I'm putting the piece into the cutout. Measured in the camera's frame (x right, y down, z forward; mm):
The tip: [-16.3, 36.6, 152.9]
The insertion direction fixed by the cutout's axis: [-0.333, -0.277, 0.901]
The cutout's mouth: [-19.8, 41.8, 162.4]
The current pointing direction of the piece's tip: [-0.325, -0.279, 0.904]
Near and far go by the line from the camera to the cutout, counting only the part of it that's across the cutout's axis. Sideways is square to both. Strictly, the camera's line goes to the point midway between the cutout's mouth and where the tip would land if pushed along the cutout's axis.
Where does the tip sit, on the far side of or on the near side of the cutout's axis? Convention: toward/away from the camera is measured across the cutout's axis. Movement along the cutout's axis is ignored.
Near side

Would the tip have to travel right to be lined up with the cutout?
No

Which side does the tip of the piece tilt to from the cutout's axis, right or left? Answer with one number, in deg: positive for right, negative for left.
0
